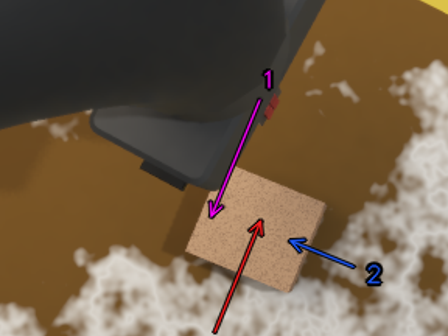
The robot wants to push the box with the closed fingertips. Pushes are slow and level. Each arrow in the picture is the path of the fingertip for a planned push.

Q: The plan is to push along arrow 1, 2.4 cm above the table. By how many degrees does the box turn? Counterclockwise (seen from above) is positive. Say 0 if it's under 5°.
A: 40
